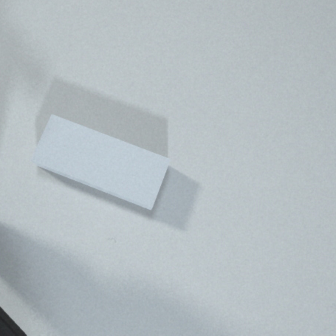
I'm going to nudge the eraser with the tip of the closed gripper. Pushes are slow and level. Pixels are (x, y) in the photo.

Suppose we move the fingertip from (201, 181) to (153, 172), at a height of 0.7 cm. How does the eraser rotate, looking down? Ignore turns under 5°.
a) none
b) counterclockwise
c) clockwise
a
